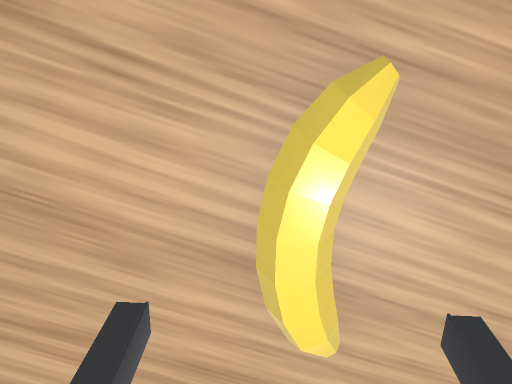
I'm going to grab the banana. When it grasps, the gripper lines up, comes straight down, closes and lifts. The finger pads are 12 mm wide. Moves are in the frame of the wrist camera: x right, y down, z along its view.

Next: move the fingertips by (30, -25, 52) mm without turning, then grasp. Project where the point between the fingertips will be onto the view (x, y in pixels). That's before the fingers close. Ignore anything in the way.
(355, 226)

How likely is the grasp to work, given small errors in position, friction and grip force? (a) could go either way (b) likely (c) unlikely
b

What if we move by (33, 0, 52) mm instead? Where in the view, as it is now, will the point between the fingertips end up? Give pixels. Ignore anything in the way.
(361, 286)

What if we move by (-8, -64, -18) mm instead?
(272, 99)

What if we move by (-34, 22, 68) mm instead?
(208, 327)

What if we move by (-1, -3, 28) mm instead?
(285, 291)

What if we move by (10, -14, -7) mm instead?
(334, 283)

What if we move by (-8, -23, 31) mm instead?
(266, 236)

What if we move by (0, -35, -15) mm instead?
(300, 210)
